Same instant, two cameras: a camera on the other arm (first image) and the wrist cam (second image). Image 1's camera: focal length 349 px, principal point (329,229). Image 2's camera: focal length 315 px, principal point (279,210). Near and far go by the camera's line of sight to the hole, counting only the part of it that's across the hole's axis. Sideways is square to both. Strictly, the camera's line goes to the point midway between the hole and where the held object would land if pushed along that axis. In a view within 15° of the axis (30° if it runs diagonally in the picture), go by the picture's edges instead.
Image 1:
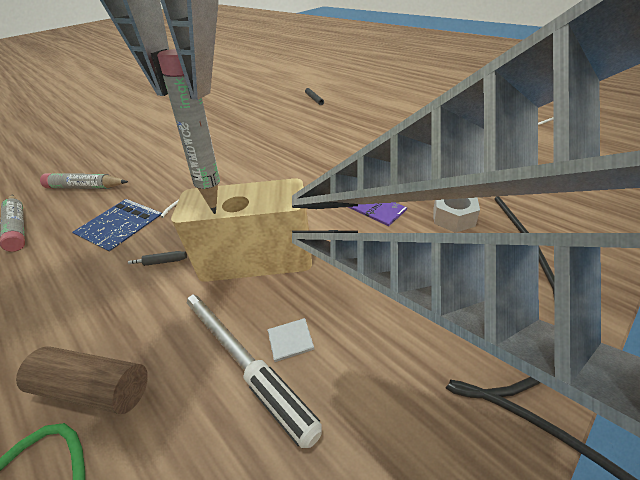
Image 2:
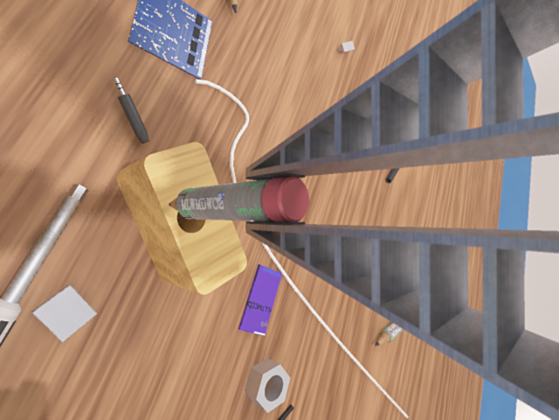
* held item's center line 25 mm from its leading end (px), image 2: (189,203)
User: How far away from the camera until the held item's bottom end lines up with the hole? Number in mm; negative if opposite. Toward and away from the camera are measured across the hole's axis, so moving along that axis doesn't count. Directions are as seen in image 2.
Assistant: 14.5
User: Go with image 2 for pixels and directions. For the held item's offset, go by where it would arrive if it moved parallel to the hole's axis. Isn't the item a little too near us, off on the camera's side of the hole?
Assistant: Yes
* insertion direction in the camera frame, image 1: [0.06, 0.76, 0.65]
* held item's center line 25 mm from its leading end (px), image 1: (207,184)
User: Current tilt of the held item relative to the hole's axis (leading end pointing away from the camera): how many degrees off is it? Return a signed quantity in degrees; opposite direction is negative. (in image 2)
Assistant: -4
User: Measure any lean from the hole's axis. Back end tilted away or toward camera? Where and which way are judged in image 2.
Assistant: away
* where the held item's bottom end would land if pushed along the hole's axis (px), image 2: (169,204)
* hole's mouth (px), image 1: (235,204)
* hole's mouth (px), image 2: (191,217)
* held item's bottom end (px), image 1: (214,213)
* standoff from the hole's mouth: 1.3 mm
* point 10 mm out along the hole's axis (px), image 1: (232,193)
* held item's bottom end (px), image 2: (169,204)
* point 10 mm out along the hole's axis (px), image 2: (198,217)
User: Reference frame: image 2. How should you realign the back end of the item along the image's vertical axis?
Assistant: Tilt it up
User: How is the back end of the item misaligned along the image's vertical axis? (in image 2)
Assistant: Tilted down
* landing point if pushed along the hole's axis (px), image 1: (215,214)
